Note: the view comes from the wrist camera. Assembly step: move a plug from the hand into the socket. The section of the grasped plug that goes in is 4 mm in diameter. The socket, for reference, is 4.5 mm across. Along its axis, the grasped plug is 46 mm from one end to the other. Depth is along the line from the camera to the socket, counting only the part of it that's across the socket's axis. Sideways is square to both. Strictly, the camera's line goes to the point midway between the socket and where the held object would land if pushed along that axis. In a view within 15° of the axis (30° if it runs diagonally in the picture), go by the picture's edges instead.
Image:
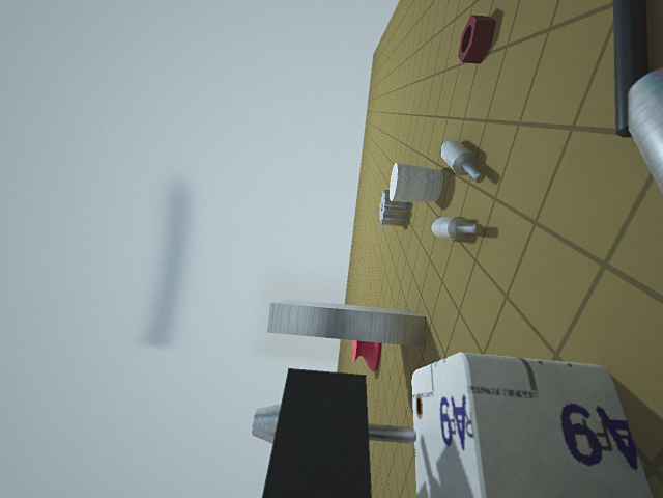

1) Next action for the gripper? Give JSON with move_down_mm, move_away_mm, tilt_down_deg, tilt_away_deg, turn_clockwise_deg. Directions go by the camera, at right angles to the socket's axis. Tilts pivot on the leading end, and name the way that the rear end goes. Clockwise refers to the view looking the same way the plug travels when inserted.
{"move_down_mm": -7.6, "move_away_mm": 0.2, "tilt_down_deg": 0, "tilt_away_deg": -1, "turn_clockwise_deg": 0}
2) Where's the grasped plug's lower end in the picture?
[415, 435]
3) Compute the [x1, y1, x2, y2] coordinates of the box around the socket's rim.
[416, 397, 421, 414]
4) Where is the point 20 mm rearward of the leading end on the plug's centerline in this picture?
[345, 429]
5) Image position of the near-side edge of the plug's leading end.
[416, 436]
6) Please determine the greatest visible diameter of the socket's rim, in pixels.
17
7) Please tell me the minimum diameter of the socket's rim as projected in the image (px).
4
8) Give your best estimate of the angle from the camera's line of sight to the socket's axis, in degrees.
74
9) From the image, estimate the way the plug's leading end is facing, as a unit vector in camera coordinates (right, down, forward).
[1.00, 0.08, -0.02]
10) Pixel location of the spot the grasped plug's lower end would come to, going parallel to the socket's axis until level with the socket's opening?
[420, 436]
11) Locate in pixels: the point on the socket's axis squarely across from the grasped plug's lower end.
[413, 405]
